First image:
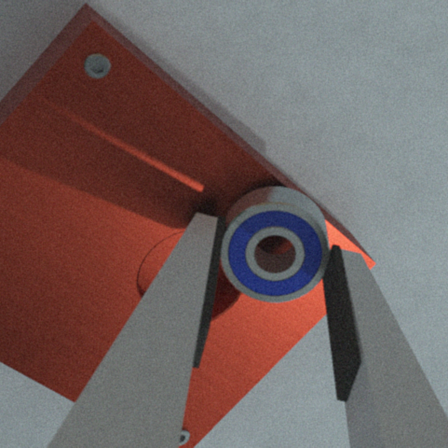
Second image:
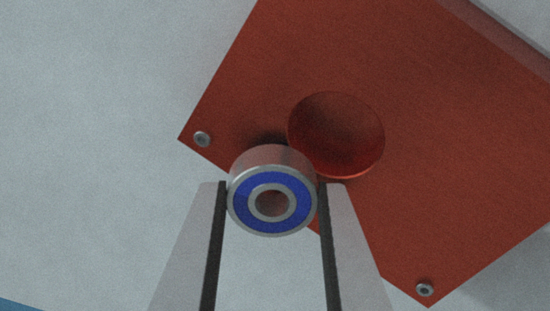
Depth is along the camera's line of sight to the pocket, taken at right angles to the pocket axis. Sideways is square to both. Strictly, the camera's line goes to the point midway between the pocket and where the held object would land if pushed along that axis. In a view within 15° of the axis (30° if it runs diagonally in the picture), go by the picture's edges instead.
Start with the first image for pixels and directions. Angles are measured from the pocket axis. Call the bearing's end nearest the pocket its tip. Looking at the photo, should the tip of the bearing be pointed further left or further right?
It should be pointed further left.
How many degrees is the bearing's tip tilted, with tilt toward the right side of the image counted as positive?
13°
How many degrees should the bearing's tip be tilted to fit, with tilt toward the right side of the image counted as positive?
-13°
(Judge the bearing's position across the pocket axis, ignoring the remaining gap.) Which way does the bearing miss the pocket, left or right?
right
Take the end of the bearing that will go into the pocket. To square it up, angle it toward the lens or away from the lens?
Toward the lens
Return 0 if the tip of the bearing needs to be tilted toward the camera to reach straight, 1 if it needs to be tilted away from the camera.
0
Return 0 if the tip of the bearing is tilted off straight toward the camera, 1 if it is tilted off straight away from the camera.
1
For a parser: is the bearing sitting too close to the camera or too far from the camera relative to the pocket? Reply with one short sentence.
It is too close to the camera.
